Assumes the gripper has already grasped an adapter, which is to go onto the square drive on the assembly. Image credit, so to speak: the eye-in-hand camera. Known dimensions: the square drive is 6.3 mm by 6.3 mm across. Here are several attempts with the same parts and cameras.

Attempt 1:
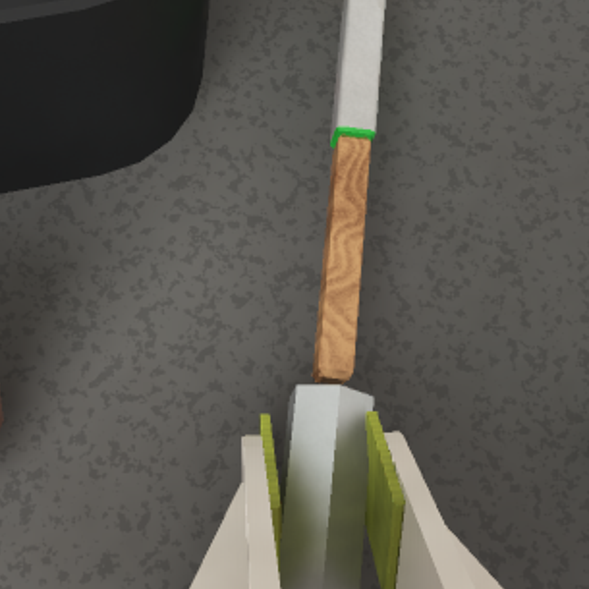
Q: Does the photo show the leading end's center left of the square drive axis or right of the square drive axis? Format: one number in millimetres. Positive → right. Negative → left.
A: 0.0

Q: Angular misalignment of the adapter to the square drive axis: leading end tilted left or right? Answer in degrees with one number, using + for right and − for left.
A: 0

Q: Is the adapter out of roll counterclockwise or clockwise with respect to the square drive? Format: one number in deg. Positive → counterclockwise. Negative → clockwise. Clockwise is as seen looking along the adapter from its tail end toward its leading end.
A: 0

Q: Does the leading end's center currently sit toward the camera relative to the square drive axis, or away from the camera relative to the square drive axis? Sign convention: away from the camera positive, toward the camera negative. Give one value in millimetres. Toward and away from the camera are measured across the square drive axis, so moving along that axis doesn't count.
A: 0.0
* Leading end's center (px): (330, 395)
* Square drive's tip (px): (331, 381)
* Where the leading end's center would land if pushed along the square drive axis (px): (332, 381)
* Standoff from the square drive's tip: 2.7 mm

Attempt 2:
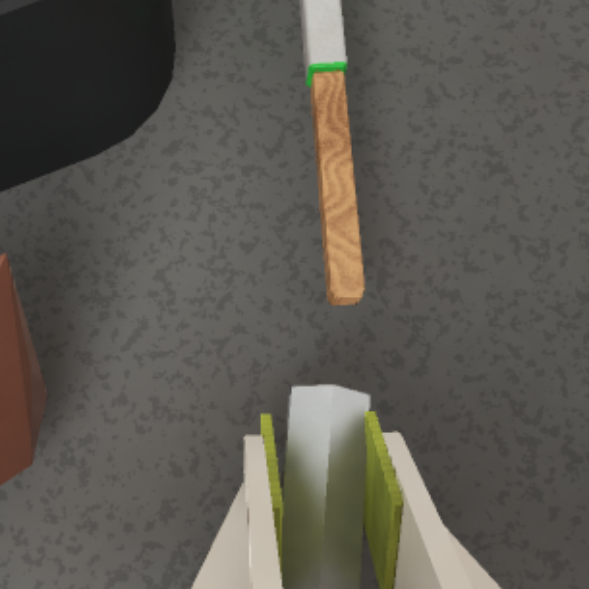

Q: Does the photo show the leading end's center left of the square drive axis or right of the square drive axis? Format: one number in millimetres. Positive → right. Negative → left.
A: -4.7

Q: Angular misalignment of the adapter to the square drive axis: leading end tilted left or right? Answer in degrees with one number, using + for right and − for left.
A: 8

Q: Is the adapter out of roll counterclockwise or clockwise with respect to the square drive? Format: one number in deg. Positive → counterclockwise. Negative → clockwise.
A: 0

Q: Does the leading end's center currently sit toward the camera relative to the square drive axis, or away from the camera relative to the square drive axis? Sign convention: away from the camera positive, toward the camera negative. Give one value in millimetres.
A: -4.1
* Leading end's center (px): (328, 395)
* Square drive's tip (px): (346, 301)
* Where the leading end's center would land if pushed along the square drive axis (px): (320, 295)
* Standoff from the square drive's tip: 19.1 mm

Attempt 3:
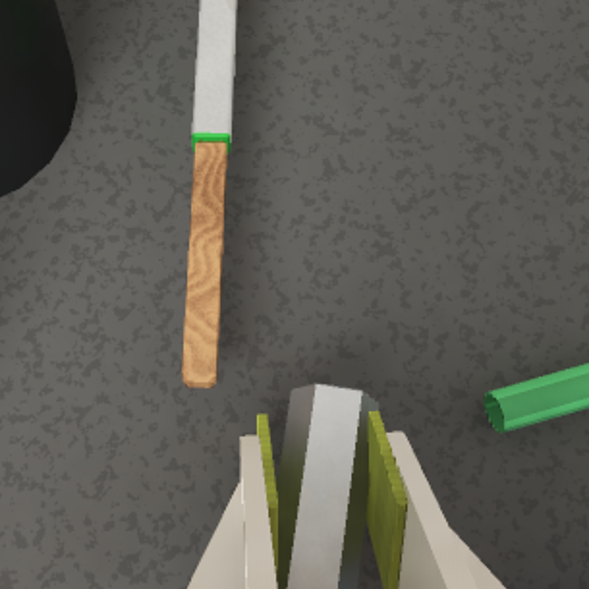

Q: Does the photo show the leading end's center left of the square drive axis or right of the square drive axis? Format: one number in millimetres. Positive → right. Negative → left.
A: 24.6

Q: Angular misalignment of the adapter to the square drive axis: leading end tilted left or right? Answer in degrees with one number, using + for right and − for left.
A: 7

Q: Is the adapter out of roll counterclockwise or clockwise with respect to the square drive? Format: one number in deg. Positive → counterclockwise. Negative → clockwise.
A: 31

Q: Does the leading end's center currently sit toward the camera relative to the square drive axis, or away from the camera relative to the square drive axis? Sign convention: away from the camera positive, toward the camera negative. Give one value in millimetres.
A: -1.3
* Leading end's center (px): (335, 395)
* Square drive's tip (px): (199, 384)
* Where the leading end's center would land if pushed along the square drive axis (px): (335, 387)
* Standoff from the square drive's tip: 1.5 mm

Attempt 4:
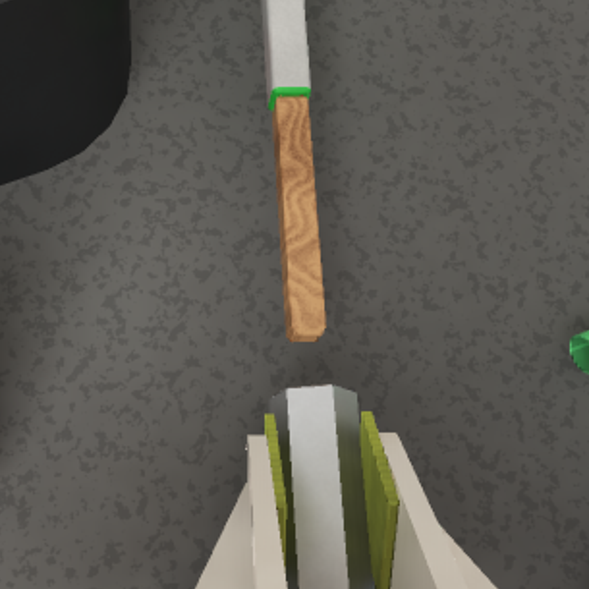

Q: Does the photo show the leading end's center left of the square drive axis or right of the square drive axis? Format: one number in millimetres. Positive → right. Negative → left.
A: 0.3

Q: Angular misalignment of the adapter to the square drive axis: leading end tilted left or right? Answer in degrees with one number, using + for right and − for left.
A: 0

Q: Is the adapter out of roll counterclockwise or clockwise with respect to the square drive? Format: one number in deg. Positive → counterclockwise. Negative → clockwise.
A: -15

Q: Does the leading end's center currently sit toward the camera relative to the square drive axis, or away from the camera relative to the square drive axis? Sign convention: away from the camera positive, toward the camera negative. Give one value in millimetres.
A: 1.5
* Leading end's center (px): (312, 395)
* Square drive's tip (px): (306, 338)
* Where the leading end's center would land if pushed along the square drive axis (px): (308, 340)
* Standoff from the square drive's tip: 10.2 mm

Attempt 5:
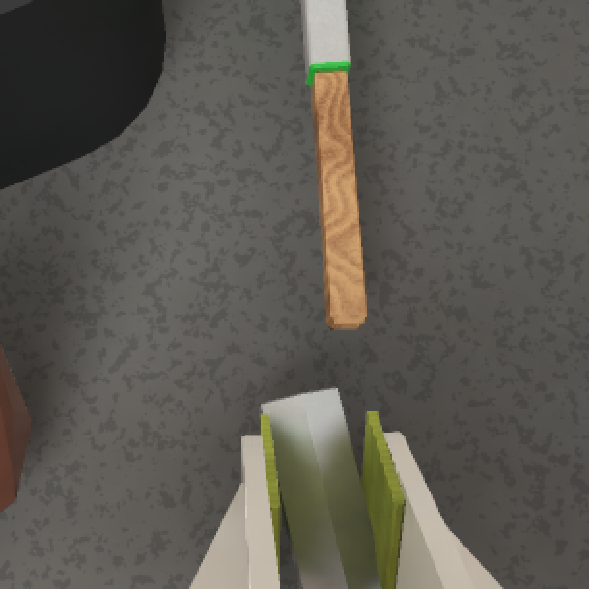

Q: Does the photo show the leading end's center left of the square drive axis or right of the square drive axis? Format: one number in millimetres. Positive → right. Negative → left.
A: -9.6

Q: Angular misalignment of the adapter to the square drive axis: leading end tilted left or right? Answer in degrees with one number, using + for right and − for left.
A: -10

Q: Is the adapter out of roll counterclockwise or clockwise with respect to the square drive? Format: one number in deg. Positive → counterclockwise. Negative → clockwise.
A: 0

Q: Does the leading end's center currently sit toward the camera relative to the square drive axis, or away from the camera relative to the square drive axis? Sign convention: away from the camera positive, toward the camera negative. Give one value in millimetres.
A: 0.1
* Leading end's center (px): (296, 396)
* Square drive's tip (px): (347, 326)
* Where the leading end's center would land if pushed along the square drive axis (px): (292, 330)
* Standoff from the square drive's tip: 12.2 mm

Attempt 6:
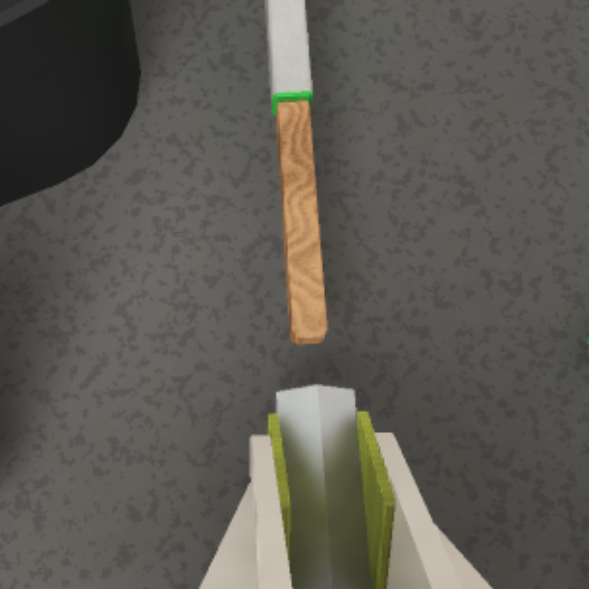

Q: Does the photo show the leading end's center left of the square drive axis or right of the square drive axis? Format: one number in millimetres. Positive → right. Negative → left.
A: 0.0

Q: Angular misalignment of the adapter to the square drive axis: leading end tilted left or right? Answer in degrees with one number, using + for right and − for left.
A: 0

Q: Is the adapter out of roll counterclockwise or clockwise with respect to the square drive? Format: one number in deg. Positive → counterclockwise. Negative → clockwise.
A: 0

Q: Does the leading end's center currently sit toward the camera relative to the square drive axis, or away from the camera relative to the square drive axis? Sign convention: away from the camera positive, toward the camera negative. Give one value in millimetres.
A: 0.0
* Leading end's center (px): (312, 395)
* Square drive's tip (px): (308, 340)
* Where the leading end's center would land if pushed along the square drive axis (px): (308, 340)
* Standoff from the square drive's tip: 10.3 mm

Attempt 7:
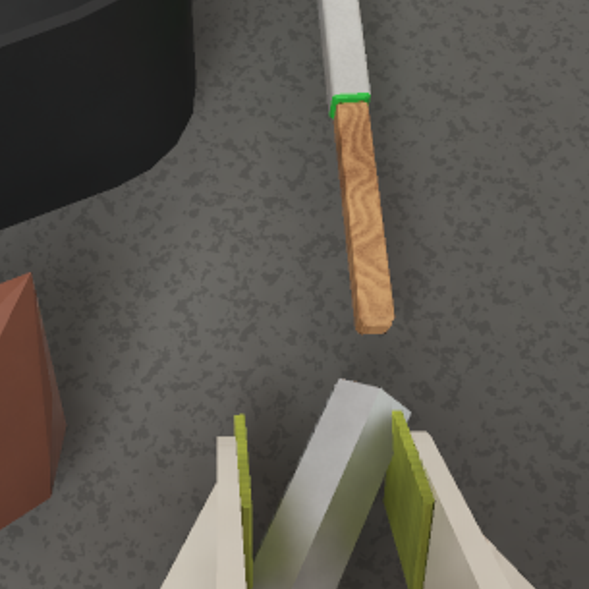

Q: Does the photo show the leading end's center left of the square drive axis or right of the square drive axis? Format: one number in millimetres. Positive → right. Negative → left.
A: -2.3

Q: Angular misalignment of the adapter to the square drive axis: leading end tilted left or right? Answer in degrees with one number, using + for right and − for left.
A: 27

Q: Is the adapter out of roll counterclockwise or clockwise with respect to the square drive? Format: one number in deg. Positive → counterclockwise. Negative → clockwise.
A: -5
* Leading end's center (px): (370, 400)
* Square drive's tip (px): (375, 329)
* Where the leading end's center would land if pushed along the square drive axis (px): (362, 331)
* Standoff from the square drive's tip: 13.6 mm

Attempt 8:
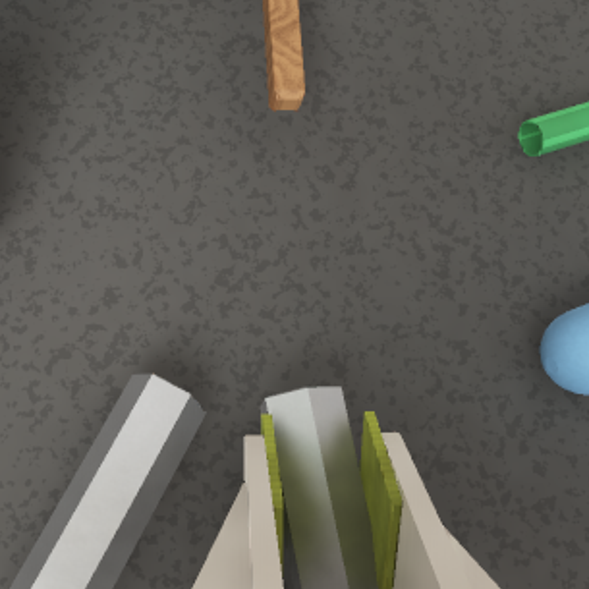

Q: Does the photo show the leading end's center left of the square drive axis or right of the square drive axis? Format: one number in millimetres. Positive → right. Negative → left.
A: -1.5

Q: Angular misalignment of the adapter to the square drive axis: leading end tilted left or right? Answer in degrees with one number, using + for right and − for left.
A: -7

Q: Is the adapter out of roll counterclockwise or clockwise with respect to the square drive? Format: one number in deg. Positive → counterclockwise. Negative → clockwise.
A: 3

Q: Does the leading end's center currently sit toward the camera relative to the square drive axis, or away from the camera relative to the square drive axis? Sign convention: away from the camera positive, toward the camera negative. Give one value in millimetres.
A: -0.9
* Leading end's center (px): (299, 395)
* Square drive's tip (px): (287, 104)
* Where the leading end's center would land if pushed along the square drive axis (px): (279, 103)
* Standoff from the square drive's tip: 61.2 mm
